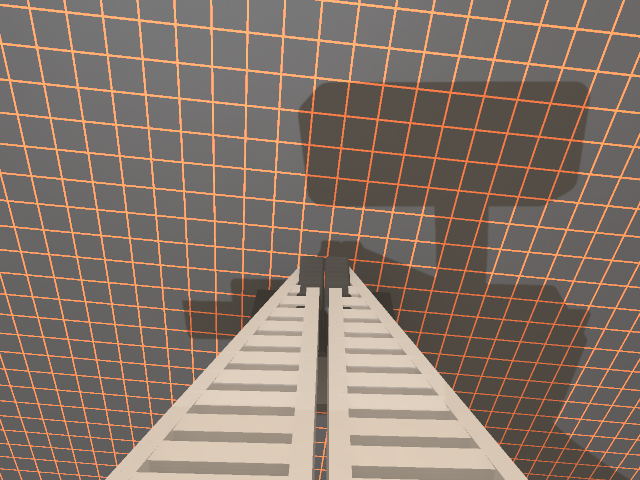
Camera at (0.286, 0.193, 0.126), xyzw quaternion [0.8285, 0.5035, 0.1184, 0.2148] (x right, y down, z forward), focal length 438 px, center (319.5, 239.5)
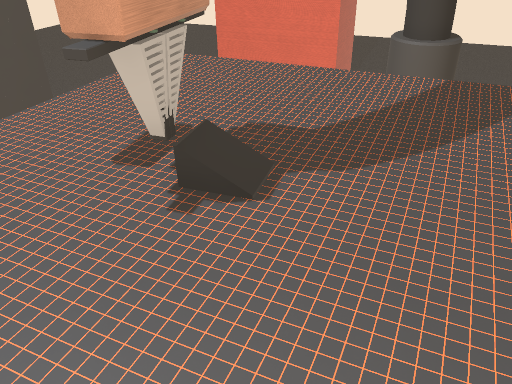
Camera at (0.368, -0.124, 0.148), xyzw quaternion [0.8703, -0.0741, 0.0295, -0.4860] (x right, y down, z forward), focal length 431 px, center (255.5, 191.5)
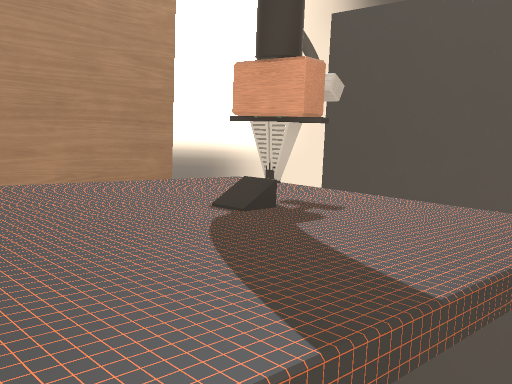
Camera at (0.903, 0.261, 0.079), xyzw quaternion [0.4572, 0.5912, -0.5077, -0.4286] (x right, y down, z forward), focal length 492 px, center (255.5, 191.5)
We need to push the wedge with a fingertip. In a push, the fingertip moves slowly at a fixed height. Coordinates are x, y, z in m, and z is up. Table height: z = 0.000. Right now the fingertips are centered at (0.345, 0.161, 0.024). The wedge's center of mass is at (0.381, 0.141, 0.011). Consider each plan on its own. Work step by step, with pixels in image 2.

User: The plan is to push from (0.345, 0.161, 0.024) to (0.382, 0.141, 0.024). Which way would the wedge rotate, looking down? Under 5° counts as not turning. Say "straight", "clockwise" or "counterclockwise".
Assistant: Center of mass: (217, 161)
Path: (163, 136) to (217, 143)
The line of the push goes through the center of mass.
That leaves almost no lever to turn it.
Answer: straight

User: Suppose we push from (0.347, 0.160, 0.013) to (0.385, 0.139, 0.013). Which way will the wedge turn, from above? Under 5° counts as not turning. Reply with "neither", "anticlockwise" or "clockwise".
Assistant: Center of mass: (217, 161)
Path: (167, 151) to (223, 159)
The line of the push goes through the center of mass.
That leaves almost no lever to turn it.
Answer: neither
